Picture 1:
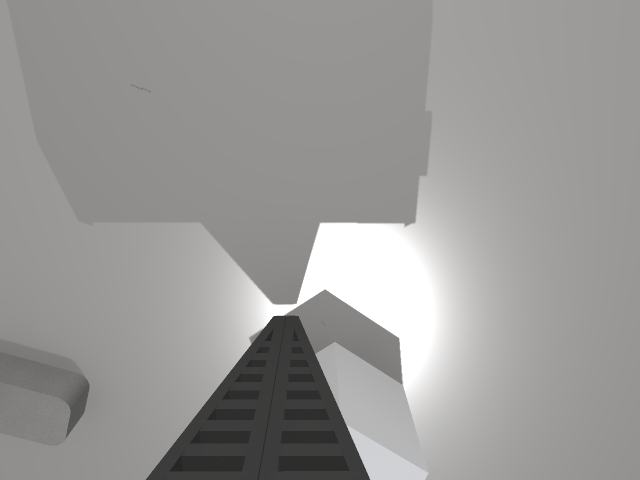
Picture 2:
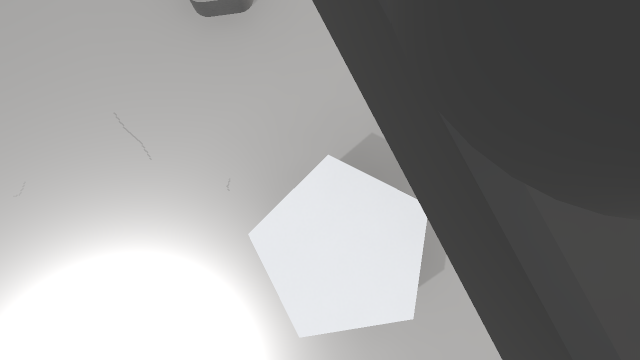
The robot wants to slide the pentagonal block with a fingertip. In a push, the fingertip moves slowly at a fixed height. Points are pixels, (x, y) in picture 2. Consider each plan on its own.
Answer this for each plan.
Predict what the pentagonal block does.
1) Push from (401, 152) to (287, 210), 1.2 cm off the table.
It slides, and turns counterclockwise by about 40° (seen from above).
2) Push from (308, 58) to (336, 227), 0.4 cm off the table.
It slides along with almost no turn.
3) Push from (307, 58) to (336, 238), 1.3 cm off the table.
It slides along with almost no turn.
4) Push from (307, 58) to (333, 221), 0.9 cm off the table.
It slides along with almost no turn.
